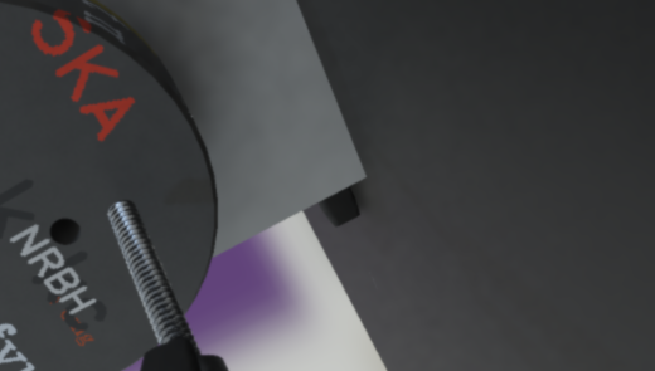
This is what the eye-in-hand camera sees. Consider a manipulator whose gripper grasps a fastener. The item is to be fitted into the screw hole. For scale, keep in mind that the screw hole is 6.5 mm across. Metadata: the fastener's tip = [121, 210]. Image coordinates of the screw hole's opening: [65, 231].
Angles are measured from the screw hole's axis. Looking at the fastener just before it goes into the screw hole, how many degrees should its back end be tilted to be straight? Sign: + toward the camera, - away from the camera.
+17°
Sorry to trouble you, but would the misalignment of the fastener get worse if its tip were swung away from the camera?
No
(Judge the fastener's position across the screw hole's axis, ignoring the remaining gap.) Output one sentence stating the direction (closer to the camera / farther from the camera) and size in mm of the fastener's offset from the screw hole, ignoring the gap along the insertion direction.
The fastener is 6.6 mm closer to the camera.
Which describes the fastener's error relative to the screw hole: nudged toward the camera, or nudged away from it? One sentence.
It's nudged toward the camera.
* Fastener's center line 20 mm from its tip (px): [153, 285]
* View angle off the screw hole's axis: 30 degrees
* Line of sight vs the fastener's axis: 46 degrees
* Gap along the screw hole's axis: 4.8 mm
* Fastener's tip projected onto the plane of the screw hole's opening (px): [119, 199]
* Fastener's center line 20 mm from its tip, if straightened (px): [130, 264]
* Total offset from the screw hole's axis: 13.4 mm
